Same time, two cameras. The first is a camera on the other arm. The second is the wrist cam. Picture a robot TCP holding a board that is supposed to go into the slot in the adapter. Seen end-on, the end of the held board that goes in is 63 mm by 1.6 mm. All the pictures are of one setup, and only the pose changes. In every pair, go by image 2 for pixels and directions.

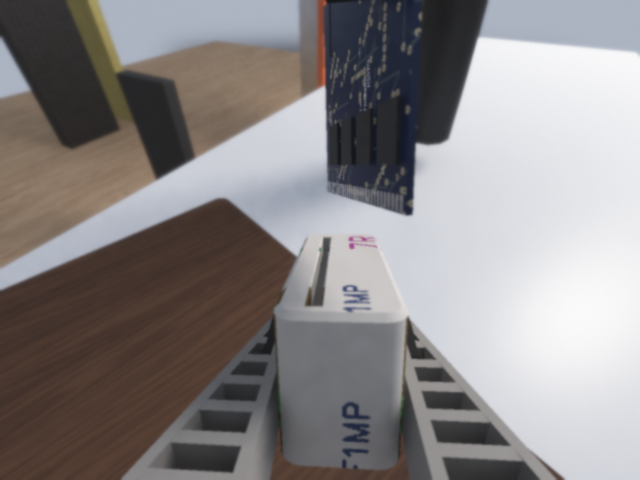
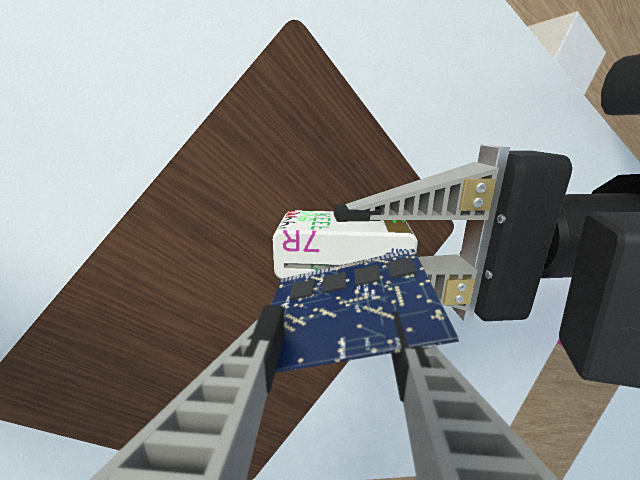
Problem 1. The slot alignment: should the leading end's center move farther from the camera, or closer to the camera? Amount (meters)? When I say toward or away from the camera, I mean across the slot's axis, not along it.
Farther, 0.0103 m
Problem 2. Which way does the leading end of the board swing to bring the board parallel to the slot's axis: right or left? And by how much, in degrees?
0°
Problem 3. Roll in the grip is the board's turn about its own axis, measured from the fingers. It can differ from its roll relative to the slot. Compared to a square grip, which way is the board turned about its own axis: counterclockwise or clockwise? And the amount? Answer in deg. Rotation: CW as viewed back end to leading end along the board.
Counterclockwise, 17°
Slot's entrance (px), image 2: (344, 268)
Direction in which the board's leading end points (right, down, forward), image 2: [0.08, -0.39, 0.92]
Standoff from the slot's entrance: 0.0184 m

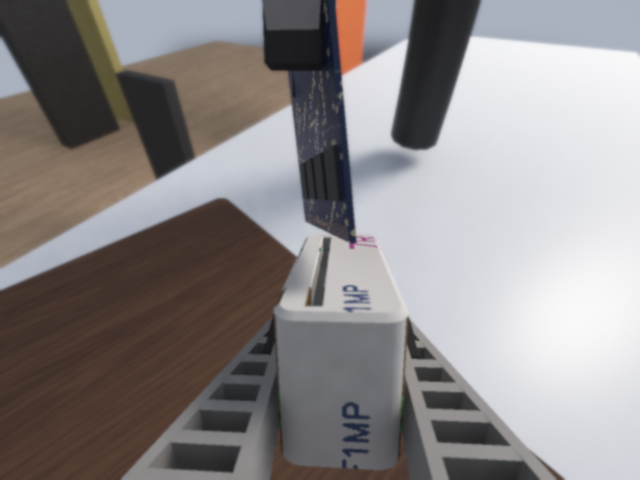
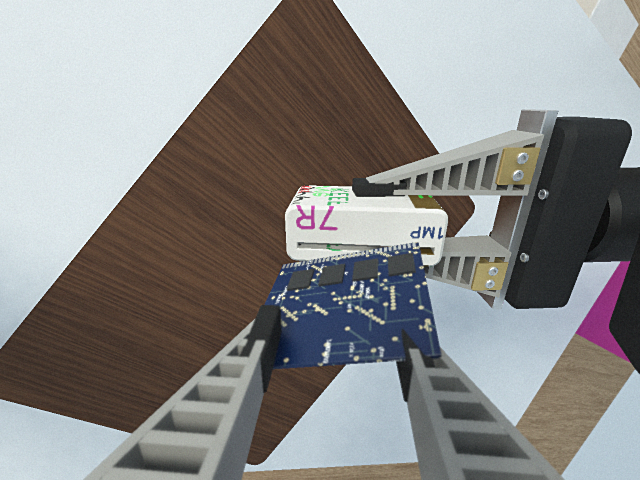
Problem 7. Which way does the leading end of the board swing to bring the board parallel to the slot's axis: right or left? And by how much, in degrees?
Left, 4°
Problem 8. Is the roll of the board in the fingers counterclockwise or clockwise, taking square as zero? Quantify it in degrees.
Counterclockwise, 16°
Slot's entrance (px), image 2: (364, 248)
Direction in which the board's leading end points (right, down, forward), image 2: [0.17, -0.50, 0.85]
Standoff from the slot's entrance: 0.0080 m

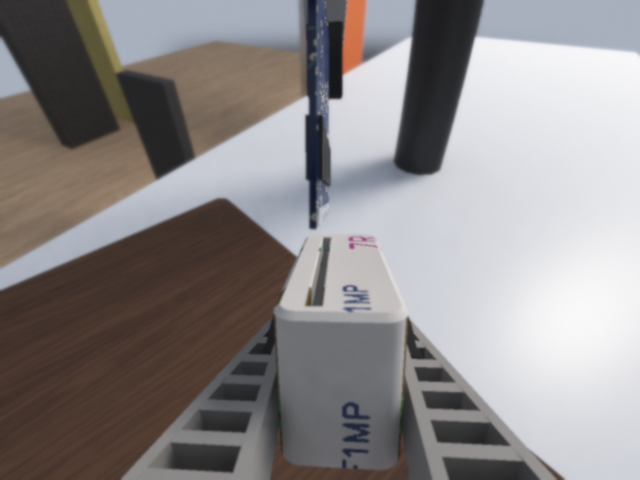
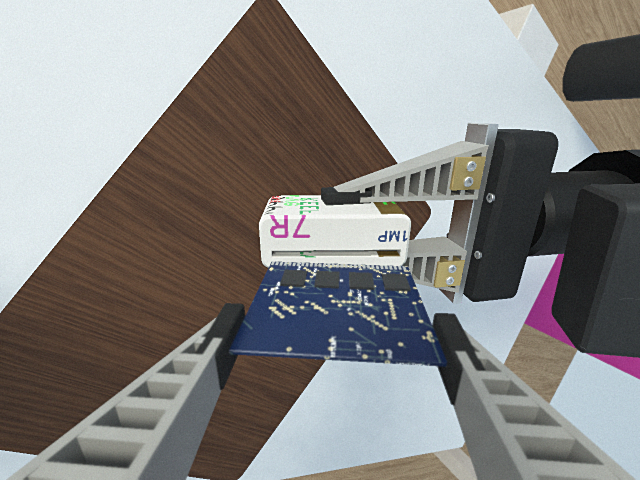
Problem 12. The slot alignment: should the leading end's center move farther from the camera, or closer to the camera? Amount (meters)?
Farther, 0.0001 m
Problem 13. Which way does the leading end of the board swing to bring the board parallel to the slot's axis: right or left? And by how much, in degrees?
Left, 6°
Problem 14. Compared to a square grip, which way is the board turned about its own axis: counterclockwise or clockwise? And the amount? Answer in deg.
0°
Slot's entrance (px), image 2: (336, 253)
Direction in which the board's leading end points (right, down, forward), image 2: [0.08, -0.39, 0.92]
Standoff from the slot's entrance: 0.0131 m

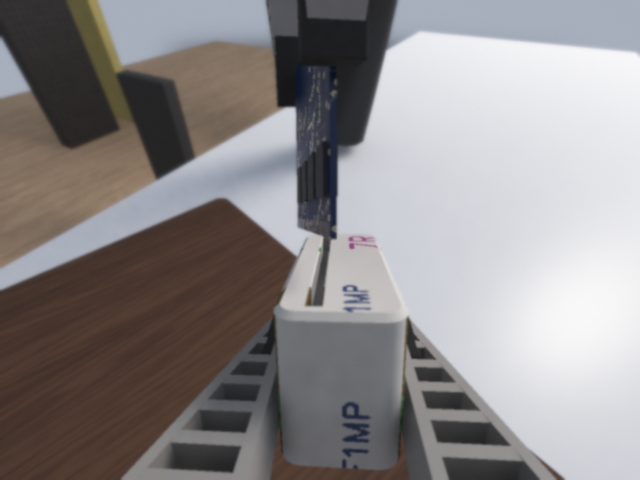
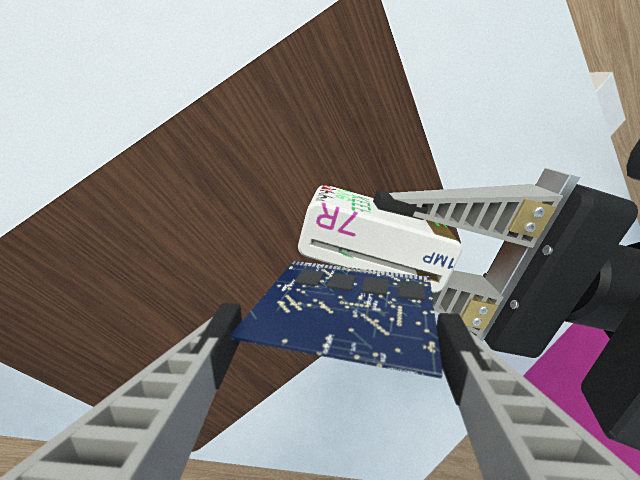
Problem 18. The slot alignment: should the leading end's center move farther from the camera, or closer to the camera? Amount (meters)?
Closer, 0.0007 m
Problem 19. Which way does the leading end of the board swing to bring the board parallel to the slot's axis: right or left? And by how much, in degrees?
Left, 8°
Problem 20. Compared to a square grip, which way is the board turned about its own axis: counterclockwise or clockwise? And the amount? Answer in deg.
0°
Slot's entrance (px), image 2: (375, 260)
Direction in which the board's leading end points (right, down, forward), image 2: [0.26, -0.34, 0.90]
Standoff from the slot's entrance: 0.0073 m

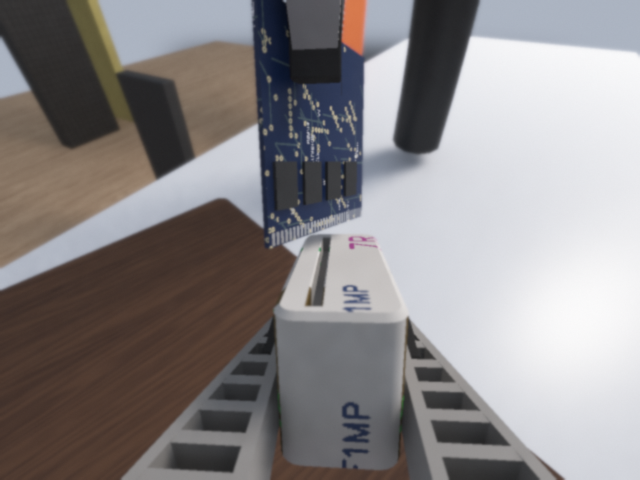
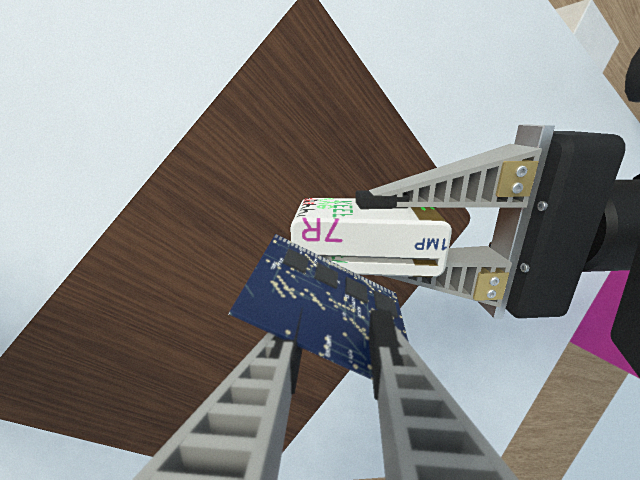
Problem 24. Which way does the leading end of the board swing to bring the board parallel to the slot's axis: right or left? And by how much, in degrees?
Left, 1°
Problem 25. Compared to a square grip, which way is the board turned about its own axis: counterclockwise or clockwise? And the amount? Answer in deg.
Clockwise, 26°
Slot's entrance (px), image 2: (369, 259)
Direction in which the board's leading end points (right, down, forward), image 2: [0.09, -0.39, 0.92]
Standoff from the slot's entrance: 0.0066 m
